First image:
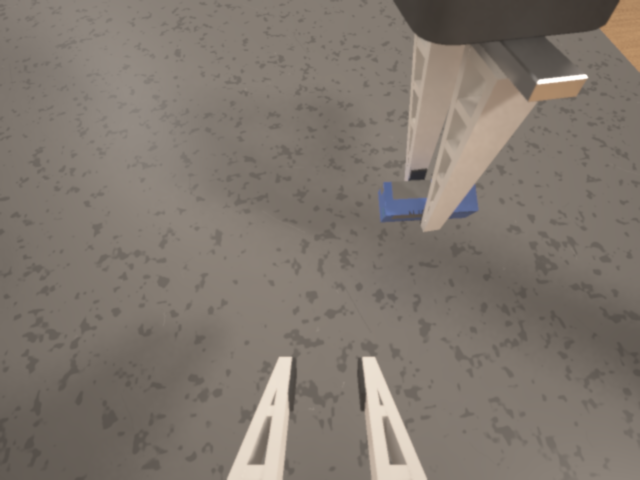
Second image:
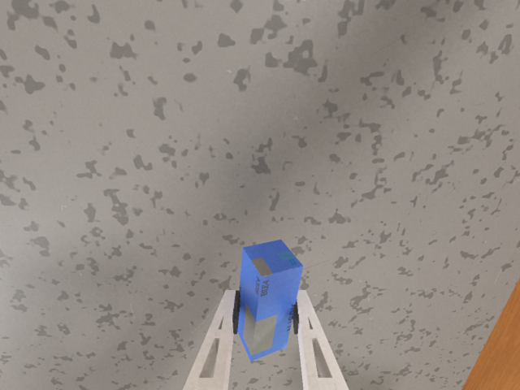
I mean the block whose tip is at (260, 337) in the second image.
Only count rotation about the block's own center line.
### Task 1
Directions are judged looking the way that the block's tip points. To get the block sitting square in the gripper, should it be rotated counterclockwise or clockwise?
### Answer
clockwise
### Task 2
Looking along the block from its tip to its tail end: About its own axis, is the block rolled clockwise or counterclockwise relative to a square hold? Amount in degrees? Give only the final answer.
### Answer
26 degrees clockwise
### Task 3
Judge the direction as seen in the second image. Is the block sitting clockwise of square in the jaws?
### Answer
no
